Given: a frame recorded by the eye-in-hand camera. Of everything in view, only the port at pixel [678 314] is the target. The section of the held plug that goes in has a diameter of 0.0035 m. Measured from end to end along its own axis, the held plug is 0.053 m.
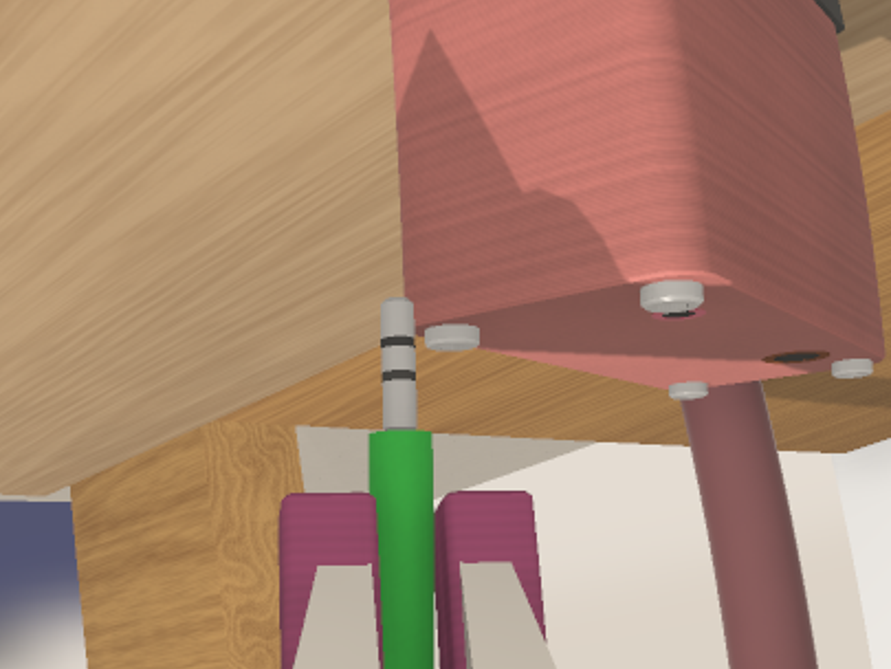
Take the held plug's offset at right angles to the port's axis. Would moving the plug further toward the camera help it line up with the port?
No

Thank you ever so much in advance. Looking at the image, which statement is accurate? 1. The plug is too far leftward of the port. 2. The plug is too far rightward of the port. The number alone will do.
1

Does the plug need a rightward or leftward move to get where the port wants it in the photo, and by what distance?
Rightward, 31 mm
